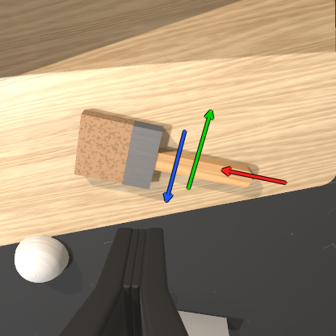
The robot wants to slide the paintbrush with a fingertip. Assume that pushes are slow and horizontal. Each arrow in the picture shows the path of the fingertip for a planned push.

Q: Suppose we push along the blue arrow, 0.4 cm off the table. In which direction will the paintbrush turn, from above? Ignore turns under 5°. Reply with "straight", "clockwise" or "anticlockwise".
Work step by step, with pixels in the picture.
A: The push goes from (184, 131) to (166, 200).
In the picture, it goes mostly down.
The center of mass is at (147, 156).
The push's line passes right of the center of mass.
Pushing down, right of the center of mass, turns it clockwise.
Answer: clockwise
